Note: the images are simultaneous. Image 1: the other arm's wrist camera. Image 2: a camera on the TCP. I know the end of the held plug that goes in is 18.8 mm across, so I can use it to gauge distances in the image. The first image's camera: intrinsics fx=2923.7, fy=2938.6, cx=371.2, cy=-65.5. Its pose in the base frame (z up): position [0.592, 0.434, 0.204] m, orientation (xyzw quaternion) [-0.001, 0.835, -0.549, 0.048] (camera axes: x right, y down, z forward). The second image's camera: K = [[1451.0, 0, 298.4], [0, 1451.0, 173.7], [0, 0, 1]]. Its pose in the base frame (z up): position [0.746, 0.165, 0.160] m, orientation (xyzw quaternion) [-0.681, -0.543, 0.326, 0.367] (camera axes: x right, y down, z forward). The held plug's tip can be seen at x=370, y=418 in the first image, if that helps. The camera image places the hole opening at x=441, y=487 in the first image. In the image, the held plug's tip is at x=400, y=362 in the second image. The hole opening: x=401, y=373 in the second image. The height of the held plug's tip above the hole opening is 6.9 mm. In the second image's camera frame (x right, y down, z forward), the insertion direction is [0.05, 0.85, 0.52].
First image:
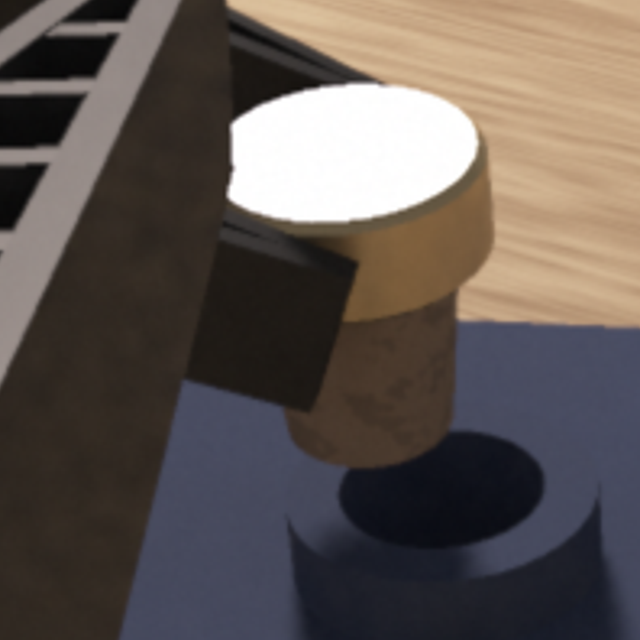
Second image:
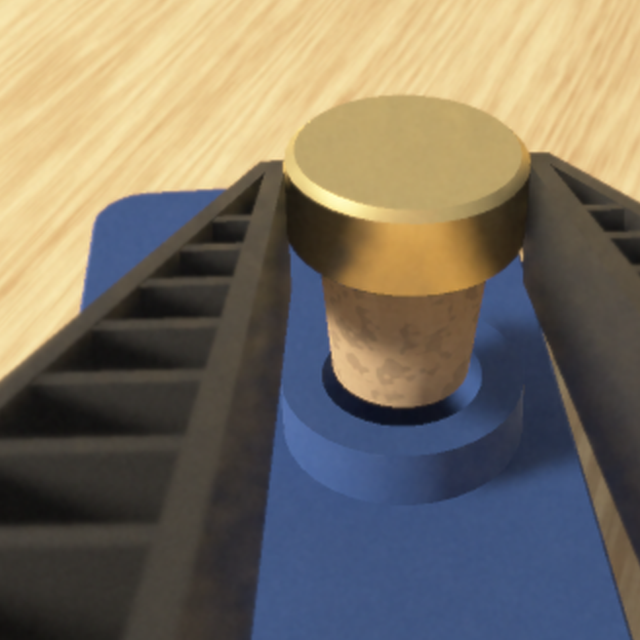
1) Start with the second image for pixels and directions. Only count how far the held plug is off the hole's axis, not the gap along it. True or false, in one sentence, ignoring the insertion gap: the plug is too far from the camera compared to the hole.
False, it is not too far from the camera.
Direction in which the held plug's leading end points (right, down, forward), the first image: [0.09, 0.90, 0.42]
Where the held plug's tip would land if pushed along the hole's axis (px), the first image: x=376, y=479
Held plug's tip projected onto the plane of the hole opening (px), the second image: x=401, y=407
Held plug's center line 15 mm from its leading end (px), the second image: x=403, y=256
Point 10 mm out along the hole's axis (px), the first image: x=434, y=397
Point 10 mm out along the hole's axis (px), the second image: x=400, y=307
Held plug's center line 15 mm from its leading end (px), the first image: x=356, y=282
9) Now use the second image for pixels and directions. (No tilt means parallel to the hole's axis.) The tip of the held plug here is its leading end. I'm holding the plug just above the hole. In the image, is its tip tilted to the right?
No
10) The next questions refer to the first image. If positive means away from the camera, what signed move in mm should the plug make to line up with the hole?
-2.3 mm
